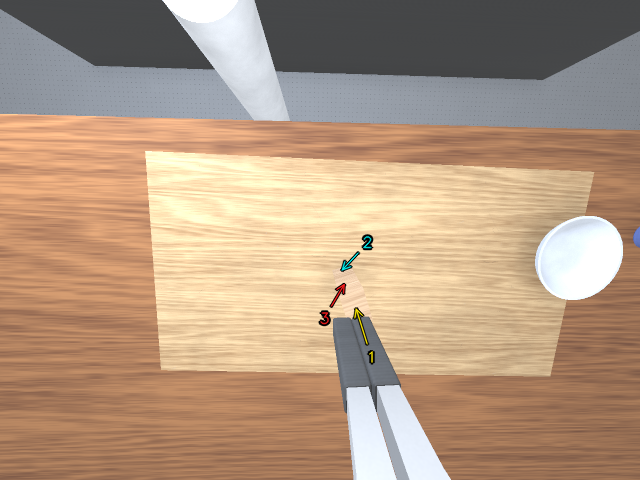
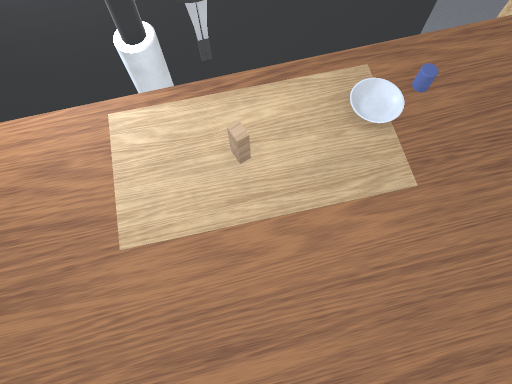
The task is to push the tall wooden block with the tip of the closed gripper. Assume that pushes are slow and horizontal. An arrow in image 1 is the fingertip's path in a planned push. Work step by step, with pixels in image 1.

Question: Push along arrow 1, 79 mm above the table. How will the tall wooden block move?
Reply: Center of mass: (349, 291)
Path: (367, 344) to (356, 309)
The push is 79 mm up, and the edge of the base is 17 mm past the center of mass.
Tipping takes table friction over about 0.2, and most tables have more.
Answer: It starts to tip over.
